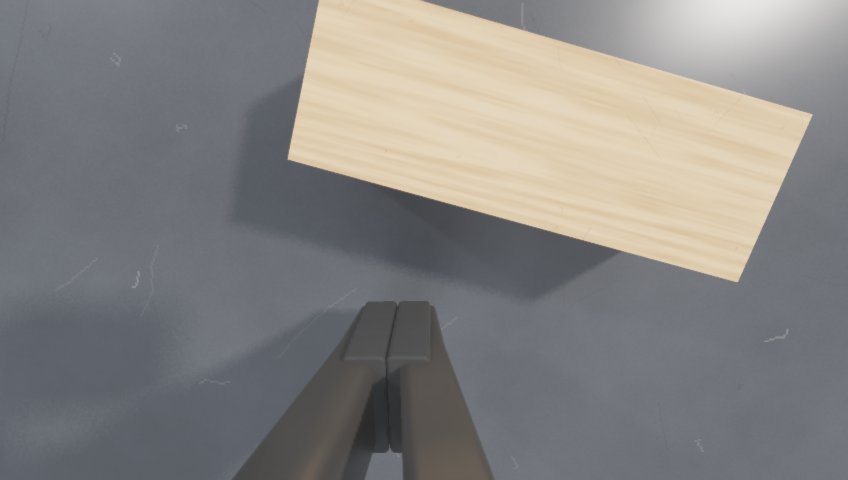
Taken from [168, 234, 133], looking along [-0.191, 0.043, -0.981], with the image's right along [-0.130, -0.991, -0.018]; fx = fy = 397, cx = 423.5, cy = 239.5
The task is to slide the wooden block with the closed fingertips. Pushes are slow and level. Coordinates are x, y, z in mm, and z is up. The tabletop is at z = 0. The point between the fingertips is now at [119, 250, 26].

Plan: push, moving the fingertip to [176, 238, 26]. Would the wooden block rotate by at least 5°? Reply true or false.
true

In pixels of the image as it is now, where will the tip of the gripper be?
[411, 128]

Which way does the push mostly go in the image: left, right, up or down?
up

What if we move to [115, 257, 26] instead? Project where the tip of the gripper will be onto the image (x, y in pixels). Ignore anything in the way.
[377, 354]

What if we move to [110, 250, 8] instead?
[406, 337]
